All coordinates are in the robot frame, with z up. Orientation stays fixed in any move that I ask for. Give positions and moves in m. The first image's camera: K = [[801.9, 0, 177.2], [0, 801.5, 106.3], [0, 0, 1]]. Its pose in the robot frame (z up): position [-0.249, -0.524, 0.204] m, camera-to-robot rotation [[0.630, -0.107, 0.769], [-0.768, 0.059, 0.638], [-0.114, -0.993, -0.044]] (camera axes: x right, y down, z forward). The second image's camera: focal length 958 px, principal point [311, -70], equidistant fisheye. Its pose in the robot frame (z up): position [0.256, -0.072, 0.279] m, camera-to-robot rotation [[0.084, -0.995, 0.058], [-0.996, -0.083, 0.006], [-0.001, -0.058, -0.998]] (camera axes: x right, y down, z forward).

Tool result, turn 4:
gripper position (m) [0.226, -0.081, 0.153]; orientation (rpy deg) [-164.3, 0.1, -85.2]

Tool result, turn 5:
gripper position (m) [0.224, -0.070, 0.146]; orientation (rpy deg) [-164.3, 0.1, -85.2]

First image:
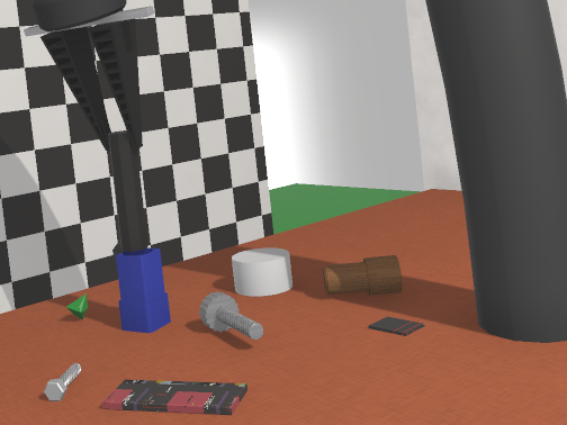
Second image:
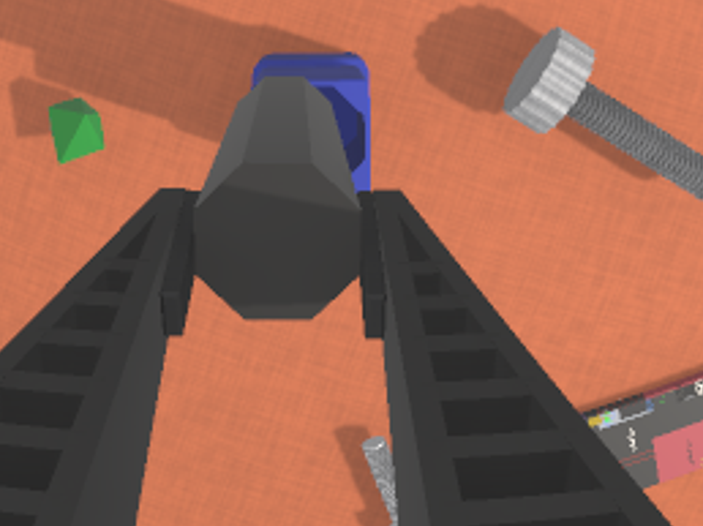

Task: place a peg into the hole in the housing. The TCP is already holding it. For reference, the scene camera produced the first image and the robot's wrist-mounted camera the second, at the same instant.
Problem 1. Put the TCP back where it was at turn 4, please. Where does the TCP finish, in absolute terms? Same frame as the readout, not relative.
[0.226, -0.081, 0.153]

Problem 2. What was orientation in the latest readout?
[-164.3, 0.1, -85.2]

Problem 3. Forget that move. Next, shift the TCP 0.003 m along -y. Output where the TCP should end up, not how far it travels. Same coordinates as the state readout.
[0.224, -0.073, 0.146]
